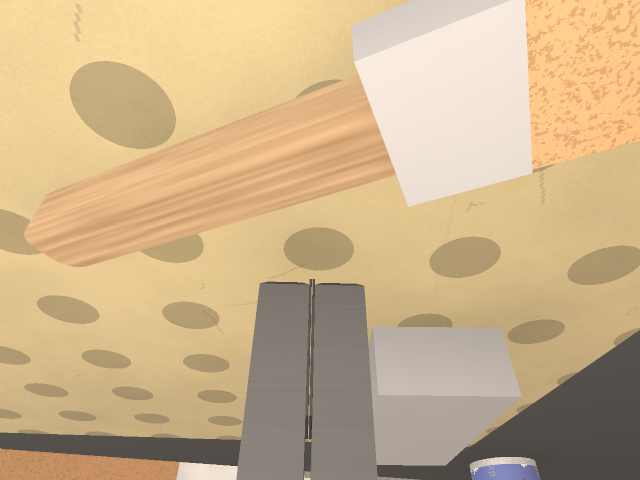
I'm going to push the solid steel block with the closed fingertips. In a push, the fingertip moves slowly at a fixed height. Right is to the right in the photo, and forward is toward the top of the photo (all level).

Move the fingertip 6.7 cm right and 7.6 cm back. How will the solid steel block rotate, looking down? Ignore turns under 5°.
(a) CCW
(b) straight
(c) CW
c

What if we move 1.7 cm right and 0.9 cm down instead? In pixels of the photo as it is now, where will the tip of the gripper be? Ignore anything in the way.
(369, 273)
